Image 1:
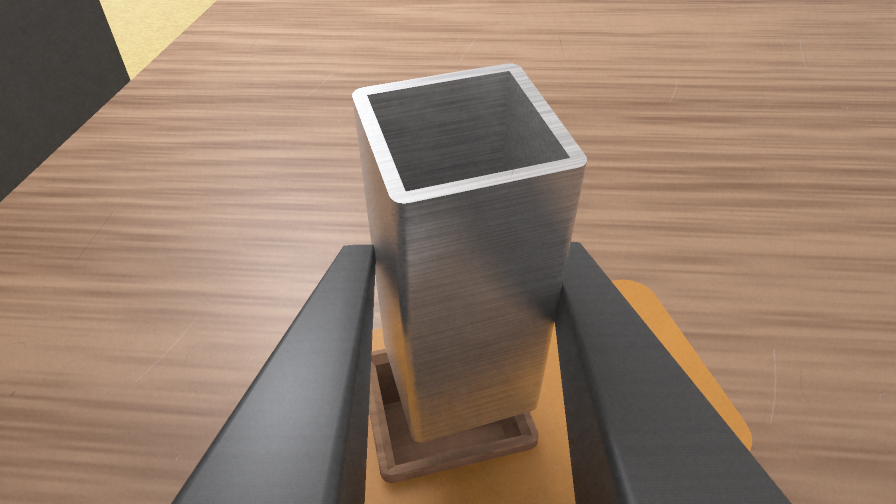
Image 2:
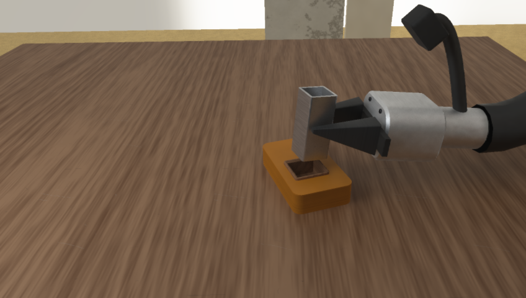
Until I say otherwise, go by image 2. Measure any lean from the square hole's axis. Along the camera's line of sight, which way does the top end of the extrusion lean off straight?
Away from the camera
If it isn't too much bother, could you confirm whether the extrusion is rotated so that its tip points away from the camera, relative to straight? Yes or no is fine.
No
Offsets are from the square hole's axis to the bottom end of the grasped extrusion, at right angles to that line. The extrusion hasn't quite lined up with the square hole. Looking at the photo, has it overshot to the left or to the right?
It has overshot to the right.
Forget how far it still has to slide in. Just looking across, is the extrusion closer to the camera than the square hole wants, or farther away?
farther away
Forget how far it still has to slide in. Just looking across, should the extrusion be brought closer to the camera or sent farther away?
closer
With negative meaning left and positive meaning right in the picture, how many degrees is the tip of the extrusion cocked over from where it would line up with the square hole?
-6°
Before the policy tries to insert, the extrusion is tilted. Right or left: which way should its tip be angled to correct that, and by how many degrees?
Right, 6 degrees
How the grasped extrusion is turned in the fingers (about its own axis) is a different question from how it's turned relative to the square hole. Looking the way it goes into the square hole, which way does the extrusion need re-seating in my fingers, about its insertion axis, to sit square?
Clockwise
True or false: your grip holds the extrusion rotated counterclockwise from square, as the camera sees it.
True
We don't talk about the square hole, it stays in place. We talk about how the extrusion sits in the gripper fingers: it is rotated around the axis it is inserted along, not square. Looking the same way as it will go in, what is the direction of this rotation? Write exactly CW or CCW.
CCW
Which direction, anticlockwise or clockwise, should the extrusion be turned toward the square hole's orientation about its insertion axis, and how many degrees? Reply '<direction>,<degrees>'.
clockwise,3
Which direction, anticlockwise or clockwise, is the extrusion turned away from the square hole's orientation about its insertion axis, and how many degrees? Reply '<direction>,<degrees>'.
anticlockwise,3
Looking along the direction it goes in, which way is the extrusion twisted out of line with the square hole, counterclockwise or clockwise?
It's twisted 3° counterclockwise out of line.
